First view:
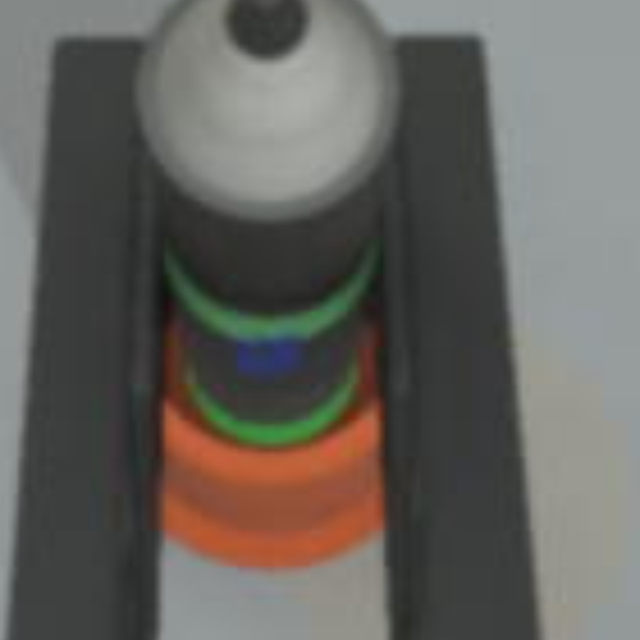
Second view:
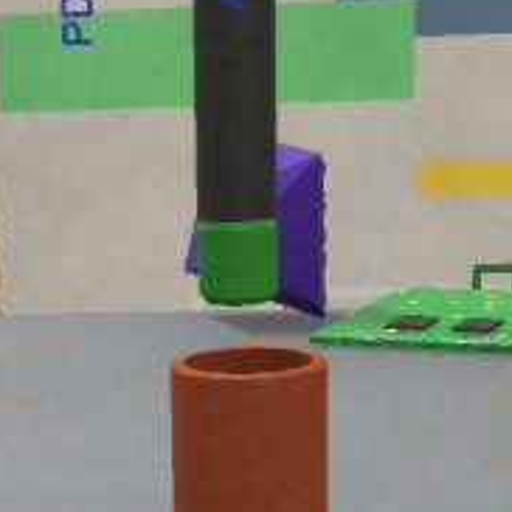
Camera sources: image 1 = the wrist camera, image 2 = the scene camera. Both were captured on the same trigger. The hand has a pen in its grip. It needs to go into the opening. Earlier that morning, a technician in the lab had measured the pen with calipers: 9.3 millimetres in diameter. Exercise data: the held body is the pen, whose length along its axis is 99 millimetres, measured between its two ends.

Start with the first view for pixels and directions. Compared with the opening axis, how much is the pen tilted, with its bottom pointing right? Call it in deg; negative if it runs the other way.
0
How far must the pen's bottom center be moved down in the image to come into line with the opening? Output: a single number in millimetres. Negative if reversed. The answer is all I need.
-3.1
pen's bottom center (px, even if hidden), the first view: [271, 359]
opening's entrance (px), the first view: [269, 315]
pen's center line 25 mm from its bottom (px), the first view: [270, 298]
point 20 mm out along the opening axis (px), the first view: [269, 266]
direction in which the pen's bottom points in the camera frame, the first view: [0.01, 0.29, 0.96]
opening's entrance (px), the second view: [248, 360]
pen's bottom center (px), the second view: [238, 300]
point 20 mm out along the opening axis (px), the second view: [245, 188]
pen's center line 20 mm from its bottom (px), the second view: [235, 127]
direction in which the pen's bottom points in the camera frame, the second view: [0.05, 0.96, 0.29]
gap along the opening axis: 6.6 mm
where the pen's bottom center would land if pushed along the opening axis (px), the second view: [239, 355]
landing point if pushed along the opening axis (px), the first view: [271, 373]
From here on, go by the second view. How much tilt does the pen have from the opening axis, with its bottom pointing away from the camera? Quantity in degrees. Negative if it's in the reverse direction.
0
